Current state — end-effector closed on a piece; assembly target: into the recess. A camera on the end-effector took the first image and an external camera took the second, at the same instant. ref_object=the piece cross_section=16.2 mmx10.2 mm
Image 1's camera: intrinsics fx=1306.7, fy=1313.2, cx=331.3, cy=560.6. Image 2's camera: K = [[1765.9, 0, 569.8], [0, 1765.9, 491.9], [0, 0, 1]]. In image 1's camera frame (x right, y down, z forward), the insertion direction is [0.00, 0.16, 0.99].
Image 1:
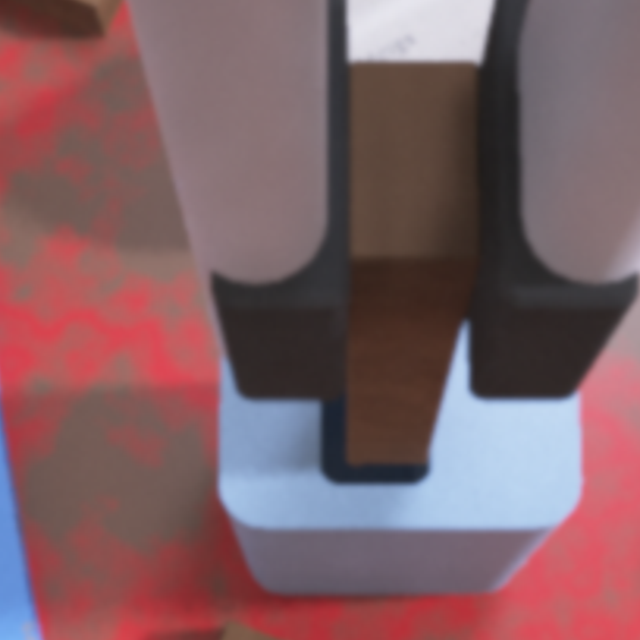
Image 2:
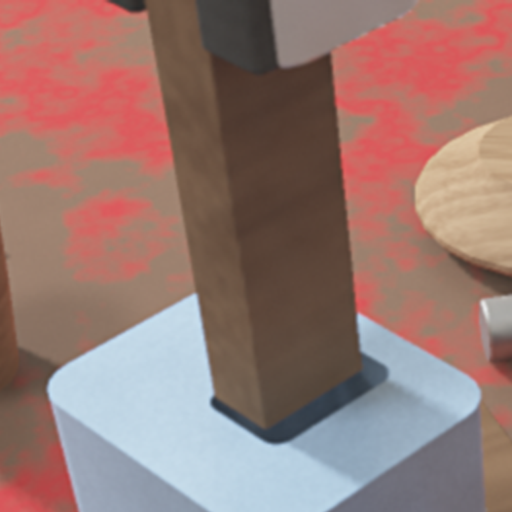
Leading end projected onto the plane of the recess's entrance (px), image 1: (386, 402)
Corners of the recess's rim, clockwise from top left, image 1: (319, 329), (430, 329), (432, 485), (319, 485)
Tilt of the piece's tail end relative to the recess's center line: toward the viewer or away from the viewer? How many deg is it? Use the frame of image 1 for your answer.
0 deg
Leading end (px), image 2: (289, 383)
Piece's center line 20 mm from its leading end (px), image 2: (270, 249)
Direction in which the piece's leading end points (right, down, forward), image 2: [0.00, 0.74, 0.67]
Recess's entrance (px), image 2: (300, 387)
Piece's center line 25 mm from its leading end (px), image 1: (394, 335)
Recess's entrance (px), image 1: (375, 406)
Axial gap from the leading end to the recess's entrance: 0 mm
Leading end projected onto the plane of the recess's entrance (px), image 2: (289, 384)
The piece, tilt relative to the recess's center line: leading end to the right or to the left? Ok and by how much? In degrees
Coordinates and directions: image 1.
Right, 1 deg
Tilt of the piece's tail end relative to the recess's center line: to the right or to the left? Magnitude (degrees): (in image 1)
Left, 1 deg
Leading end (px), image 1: (386, 401)
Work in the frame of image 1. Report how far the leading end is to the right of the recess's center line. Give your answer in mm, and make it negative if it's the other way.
+1
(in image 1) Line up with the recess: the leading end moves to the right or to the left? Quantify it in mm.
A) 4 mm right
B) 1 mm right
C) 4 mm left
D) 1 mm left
D
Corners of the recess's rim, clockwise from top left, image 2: (201, 401), (323, 328), (398, 372), (276, 450)
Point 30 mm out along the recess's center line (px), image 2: (272, 178)
